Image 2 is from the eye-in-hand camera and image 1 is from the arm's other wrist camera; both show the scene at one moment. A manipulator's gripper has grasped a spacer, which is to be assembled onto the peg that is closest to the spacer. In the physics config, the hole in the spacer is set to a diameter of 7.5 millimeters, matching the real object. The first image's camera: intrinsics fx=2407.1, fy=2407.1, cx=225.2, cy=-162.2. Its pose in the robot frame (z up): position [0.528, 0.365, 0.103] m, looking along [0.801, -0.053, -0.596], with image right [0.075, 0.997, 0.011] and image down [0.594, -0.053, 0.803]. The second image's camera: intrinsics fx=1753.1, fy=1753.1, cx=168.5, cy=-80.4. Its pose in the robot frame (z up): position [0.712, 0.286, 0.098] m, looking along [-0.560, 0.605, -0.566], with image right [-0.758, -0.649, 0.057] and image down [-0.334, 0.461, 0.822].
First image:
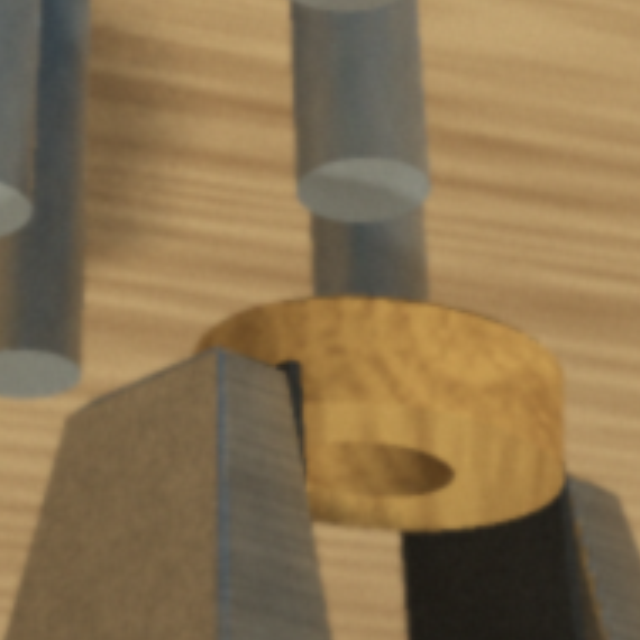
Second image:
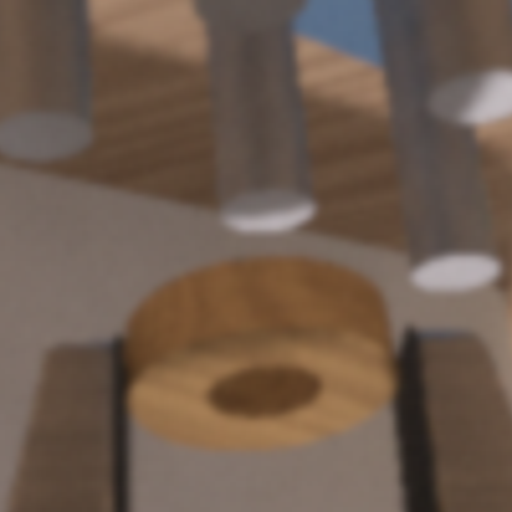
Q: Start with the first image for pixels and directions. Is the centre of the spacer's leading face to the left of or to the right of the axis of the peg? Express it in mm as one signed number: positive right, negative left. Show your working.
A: Leading end at (378, 365), peg at (363, 190)
Gap along the axis ≈ 8.3 mm
Pushed straight on, it lands at (370, 208)
Its miss has a component of 5.9 px right
Scale that way ≈ 20.53 px/mm
Offset = 5.9 / 20.53 = 0.3 mm
Answer: 0.3
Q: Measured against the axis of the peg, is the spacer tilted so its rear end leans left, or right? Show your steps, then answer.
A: Leading end at (378, 365)
10 mm back along its center line: (366, 578)
If it were straight, that would be at (389, 575)
The difference has a component of 23.0 px left
At about 22.43 px/mm, that's 23.0 / 22.43 = 1.0 mm
Its rear end leans asin(1.0 / 10) = 6° that way, so its leading end points right
Answer: left
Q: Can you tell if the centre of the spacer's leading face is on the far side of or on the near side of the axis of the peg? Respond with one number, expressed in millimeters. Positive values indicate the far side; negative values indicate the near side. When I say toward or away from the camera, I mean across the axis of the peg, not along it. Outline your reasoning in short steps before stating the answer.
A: The first image: leading end at (378, 365), peg at (363, 190)
The second image: leading end at (255, 321), peg at (267, 211)
Let g be the gap along the axis, d the offset away from the first image's camera, and s the offset to the right in the first image
s ≈ 0.3 mm
In the first image it looks 8.2 mm out along the axis: 0.88 g + 0.47 d = 8.2
In the second image it looks 7.1 mm out along the axis: 0.91 g - 0.3 d + 0.29 s = 7.1
Solving: g = 8.3 mm, d = 1.9 mm
Answer: 1.9
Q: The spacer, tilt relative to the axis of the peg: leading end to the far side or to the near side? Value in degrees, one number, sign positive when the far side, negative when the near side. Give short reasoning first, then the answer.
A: Leading end at (378, 365)
10 mm back along its center line: (366, 578)
If it were straight, that would be at (389, 575)
The difference has a component of 4.2 px to the far side
At about 7.82 px/mm, that's 4.2 / 7.82 = 0.5 mm
Its rear end leans asin(0.5 / 10) = 3° that way, so its leading end points to the near side
Answer: -3
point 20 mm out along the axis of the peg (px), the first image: (383, 599)
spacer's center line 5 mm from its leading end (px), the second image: (264, 392)
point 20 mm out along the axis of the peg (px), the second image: (295, 504)
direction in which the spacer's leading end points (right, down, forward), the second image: [-0.08, -0.75, 0.65]
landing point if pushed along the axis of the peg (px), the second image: (245, 206)
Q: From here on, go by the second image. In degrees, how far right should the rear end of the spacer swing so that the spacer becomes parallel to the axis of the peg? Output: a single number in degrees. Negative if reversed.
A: -2
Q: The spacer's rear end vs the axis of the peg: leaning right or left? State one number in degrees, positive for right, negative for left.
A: 2
